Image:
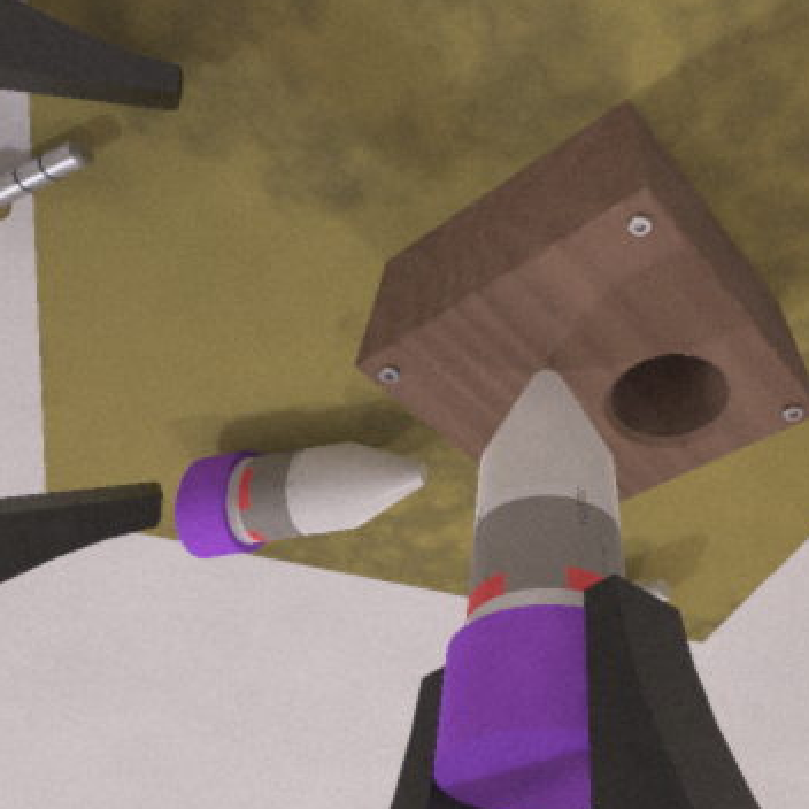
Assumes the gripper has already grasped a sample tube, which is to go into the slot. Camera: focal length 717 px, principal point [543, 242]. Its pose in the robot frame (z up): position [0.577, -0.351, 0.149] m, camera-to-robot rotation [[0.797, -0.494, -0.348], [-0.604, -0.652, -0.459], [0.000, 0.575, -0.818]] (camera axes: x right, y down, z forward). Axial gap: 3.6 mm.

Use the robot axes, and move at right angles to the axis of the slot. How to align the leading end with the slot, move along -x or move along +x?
+x

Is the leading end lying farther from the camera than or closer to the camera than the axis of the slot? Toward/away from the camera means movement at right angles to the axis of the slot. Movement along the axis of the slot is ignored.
closer

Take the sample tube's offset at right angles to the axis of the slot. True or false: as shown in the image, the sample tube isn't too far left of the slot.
False

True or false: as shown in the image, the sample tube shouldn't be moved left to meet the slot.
True

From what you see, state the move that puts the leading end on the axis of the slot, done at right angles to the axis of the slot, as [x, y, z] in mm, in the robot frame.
[15.6, -25.6, 0.0]

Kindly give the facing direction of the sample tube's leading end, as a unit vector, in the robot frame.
[0.00, 0.00, -1.00]

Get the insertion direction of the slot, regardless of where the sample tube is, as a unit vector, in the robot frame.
[0.00, 0.00, -1.00]

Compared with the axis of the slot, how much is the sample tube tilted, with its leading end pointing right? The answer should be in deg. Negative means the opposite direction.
0

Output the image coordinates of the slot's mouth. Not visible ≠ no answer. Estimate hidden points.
[671, 403]

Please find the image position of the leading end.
[546, 380]

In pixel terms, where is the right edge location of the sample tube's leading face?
[561, 379]

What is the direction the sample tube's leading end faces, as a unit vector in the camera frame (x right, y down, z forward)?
[0.00, -0.57, 0.82]

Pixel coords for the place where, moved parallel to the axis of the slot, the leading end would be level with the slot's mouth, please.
[546, 368]

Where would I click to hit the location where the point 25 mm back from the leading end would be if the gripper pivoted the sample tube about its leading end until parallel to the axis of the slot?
[547, 480]
